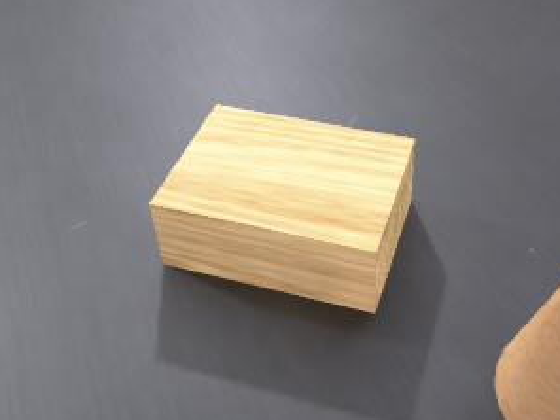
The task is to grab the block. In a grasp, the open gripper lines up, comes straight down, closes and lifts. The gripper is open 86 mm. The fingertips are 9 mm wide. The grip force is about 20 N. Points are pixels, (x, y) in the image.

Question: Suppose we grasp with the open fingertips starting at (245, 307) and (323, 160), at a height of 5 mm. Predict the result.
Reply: It's held firmly, and lifts cleanly.
